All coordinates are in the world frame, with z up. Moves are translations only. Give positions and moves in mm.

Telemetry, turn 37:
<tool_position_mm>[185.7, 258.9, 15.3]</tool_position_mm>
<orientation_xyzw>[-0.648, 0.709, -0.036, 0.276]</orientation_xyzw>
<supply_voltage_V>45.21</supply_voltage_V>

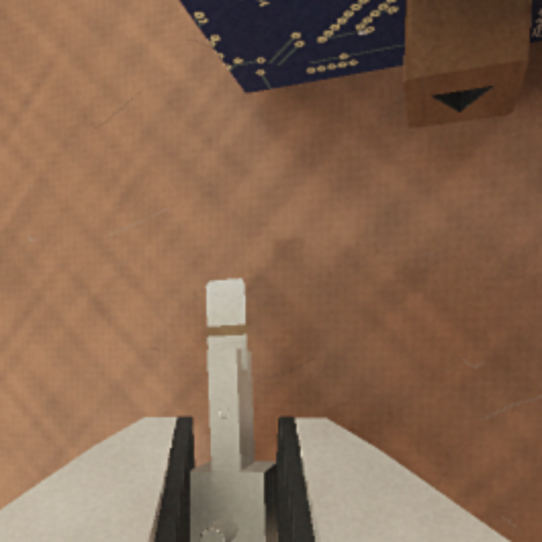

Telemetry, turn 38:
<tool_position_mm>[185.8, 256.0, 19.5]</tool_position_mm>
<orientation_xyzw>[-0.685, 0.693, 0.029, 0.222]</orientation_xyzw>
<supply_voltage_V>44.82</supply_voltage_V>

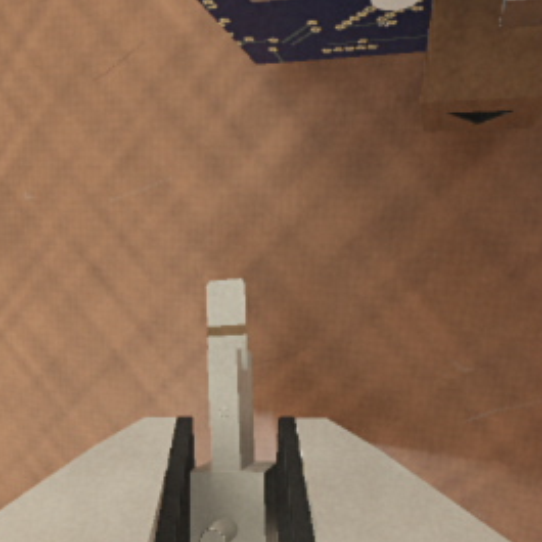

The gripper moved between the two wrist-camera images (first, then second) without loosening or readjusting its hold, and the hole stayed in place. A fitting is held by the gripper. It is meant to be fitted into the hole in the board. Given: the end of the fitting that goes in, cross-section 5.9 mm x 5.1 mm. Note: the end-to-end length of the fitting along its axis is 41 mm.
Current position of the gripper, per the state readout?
[185.8, 256.0, 19.5]
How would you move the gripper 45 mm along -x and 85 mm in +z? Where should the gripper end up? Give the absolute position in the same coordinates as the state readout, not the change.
[140.8, 256.0, 104.5]
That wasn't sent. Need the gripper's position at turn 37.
[185.7, 258.9, 15.3]
